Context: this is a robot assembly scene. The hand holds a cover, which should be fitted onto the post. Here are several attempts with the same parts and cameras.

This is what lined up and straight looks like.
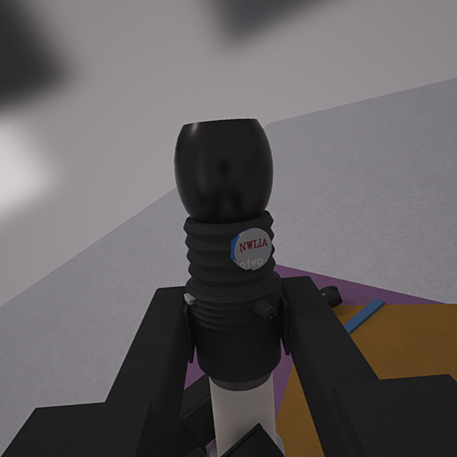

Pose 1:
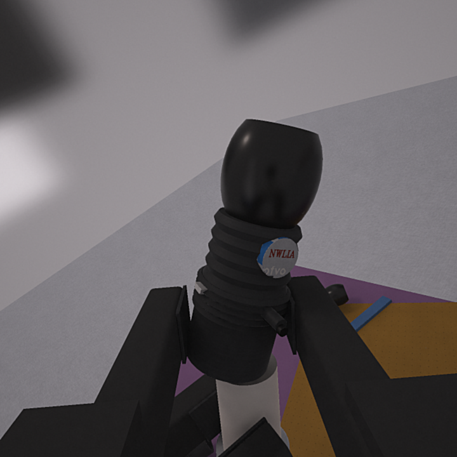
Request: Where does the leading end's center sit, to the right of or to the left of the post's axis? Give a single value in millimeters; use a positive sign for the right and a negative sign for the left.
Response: -7

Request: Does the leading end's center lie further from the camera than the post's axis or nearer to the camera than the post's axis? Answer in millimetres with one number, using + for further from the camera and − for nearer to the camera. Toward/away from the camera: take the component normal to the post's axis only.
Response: -2

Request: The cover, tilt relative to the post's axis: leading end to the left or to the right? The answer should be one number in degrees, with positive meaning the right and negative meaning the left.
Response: -17

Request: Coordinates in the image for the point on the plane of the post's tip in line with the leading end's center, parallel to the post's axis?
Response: (228, 368)

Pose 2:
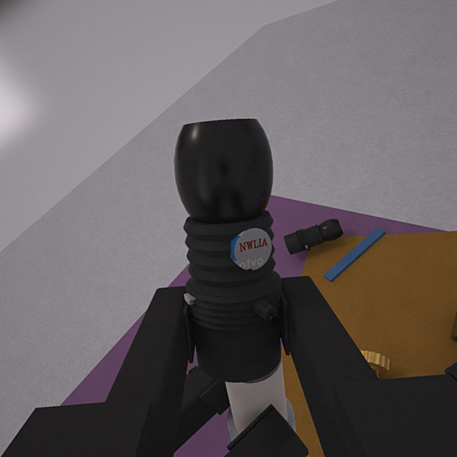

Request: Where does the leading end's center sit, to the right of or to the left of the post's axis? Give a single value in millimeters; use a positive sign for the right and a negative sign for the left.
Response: -4

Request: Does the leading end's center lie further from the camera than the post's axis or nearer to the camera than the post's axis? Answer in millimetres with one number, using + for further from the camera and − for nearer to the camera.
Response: -4

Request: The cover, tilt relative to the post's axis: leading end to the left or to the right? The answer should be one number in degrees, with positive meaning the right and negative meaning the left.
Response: -5

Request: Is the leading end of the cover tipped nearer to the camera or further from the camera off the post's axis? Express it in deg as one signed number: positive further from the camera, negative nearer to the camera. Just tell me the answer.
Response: -13

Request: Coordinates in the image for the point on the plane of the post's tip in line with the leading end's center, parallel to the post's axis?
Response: (241, 367)
